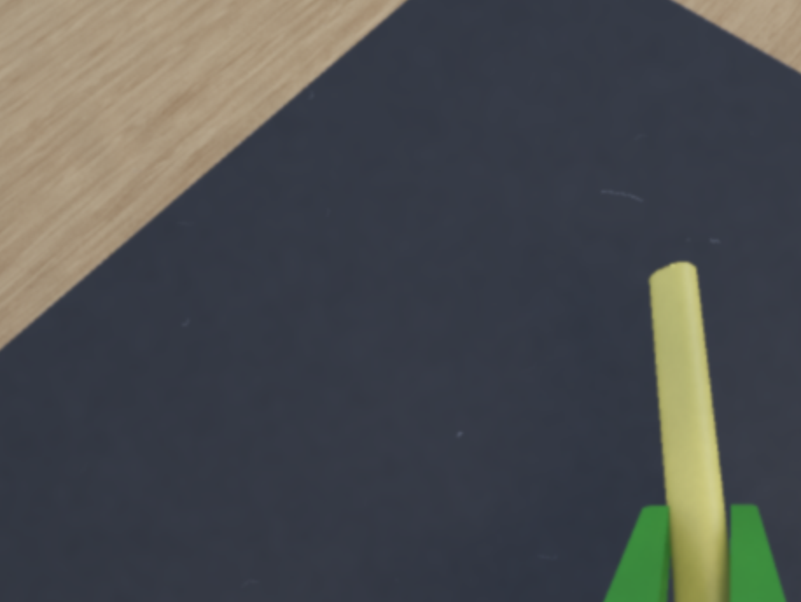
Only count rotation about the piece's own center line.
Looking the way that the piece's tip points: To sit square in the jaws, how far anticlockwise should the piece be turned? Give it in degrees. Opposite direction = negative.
-29
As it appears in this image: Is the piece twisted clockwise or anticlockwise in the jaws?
Anticlockwise
